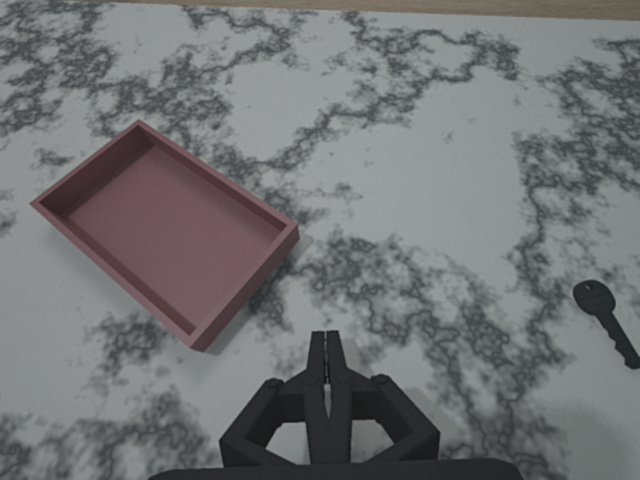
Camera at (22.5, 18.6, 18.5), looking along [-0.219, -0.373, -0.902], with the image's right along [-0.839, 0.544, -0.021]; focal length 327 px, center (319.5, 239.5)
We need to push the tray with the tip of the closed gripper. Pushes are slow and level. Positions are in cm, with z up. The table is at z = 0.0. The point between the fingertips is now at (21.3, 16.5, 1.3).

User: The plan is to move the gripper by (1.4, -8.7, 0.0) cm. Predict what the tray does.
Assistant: It slides, and turns counterclockwise by about 10° (seen from above).
